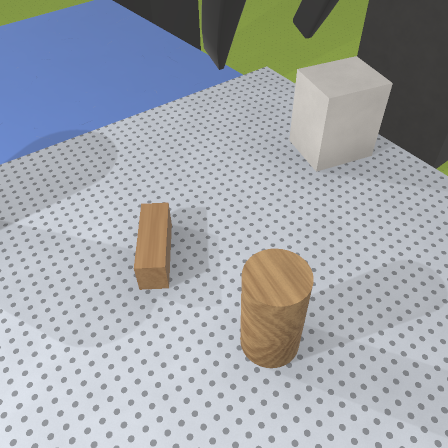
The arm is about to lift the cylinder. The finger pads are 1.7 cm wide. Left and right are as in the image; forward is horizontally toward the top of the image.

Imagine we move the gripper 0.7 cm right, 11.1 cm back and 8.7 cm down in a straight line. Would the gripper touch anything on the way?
No.
